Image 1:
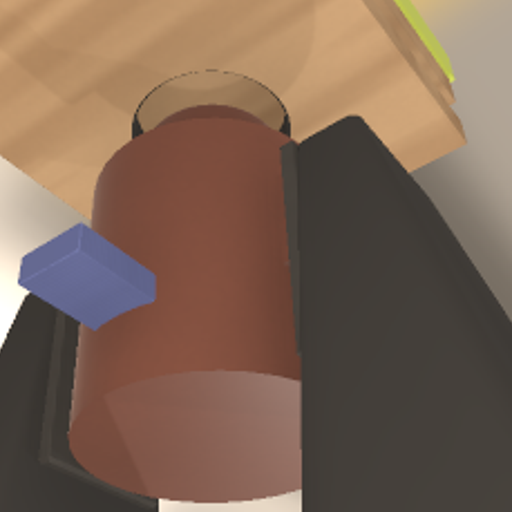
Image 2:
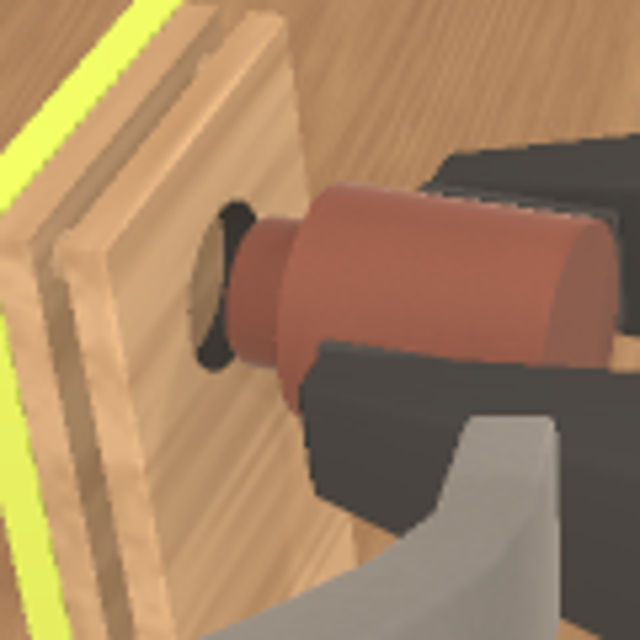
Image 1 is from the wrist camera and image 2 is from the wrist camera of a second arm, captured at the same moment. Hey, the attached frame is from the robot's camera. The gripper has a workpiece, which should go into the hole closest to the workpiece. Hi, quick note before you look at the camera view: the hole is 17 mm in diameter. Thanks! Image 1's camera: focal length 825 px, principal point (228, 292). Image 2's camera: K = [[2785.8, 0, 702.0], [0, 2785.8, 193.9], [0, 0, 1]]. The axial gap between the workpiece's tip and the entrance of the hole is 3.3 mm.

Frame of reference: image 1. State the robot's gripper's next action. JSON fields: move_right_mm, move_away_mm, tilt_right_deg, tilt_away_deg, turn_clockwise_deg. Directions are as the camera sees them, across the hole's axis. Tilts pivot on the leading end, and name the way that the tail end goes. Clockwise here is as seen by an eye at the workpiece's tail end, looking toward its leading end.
{"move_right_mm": 0.0, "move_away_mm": 0.0, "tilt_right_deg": 0, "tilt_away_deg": 0, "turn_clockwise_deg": 0}
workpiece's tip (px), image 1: (212, 156)
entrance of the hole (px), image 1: (211, 135)
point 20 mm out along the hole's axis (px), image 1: (213, 278)
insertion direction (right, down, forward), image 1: [-0.02, -0.80, 0.60]
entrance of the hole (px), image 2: (226, 285)
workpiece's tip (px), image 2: (257, 290)
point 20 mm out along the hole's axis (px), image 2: (411, 315)
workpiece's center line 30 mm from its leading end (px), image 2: (538, 335)
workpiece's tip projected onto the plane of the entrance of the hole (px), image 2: (226, 285)
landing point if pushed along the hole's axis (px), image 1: (211, 135)
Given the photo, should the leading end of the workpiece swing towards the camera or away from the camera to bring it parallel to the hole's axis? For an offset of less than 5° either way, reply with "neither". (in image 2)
neither
